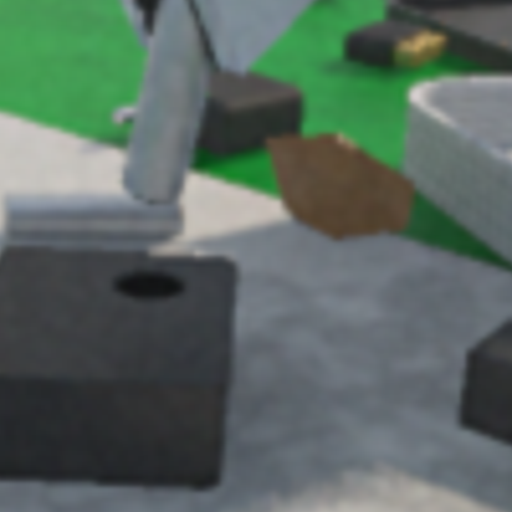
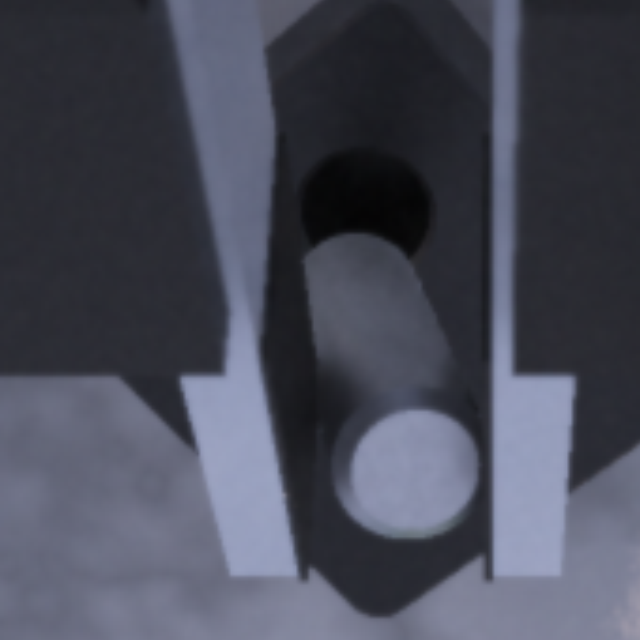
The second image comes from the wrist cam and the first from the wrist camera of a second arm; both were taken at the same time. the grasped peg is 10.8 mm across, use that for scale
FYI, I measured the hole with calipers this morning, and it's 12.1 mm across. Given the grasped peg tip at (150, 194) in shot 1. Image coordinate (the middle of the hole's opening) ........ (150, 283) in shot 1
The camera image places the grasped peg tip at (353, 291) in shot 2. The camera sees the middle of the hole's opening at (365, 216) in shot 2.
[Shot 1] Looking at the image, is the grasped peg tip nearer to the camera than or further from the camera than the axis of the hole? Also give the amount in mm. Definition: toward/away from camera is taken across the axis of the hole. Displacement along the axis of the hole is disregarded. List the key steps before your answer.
Shot 1: tip at (150, 194), hole at (150, 283)
Shot 2: tip at (353, 291), hole at (365, 216)
Let g be the gap along the axis, d the offset away from shot 1's camera, and s the offset to the right in shot 1
s ≈ -0.1 mm
In shot 1 it looks 15.5 mm out along the axis: 0.91 g + 0.42 d = 15.5
In shot 2 it looks 0.0 mm across the axis (right is positive): -0.82 d + 0.57 s = 0.0
Solving: g = 17.1 mm, d = -0.1 mm
Answer: 0.1 mm nearer
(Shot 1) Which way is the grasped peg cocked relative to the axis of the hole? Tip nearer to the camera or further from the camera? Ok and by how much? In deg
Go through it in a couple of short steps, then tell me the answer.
If it were straight, the grasped peg would be seen about 69° from end-on
It's seen about 68° from end-on
Its tail end leans 69 - 68 = 1° nearer to the camera, so its tip points further from the camera
Answer: 1 degree further
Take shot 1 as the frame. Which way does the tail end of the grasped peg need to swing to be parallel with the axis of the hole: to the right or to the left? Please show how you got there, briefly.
Tip at (150, 194)
30 mm back along its center line: (188, 27)
If it were straight, that would be at (151, 21)
The difference has a component of 36.5 px to the right
At about 6.17 px/mm, that's 36.5 / 6.17 = 5.9 mm
Its tail end leans asin(5.9 / 30) = 11° that way, so its tip points to the left
Answer: left
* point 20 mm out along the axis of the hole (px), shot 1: (151, 178)
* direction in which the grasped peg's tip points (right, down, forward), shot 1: [-0.25, 0.86, 0.44]
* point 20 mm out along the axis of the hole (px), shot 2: (351, 303)
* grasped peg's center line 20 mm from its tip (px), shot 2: (379, 366)
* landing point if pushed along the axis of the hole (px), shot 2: (365, 218)
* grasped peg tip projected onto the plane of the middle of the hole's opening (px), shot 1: (149, 284)
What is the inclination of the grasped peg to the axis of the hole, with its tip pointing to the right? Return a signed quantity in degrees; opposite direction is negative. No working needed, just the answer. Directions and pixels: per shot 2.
-8
